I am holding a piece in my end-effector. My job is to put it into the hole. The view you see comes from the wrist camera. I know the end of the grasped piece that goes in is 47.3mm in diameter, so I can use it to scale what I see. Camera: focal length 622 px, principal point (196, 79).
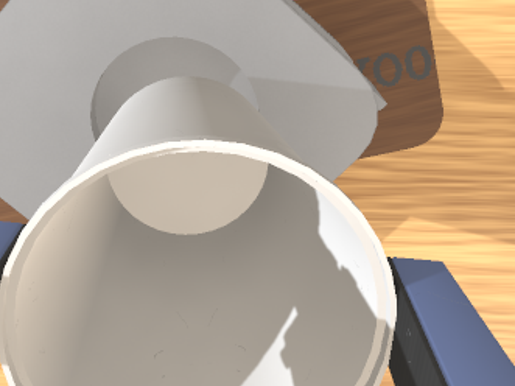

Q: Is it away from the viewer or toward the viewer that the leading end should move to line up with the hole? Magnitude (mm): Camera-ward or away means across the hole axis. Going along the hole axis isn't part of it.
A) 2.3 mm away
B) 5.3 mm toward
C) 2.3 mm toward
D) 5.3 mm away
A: B

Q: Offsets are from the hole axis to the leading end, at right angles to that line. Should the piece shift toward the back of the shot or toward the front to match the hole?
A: Toward the front

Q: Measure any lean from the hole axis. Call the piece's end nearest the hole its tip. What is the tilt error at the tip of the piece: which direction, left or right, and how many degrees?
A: Left, 4.6°

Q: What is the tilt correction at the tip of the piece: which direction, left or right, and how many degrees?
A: Right, 4.6°

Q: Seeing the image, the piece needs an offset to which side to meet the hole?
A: The left

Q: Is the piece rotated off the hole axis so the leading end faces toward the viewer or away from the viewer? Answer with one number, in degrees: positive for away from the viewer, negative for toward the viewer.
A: 4.0

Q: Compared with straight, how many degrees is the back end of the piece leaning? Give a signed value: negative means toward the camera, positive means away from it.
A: -4.0°
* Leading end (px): (187, 158)
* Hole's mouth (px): (174, 119)
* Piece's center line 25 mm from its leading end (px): (189, 195)
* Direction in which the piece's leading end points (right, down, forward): [-0.04, -0.23, 0.97]
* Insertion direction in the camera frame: [0.06, -0.28, 0.96]
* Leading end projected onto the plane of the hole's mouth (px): (190, 140)
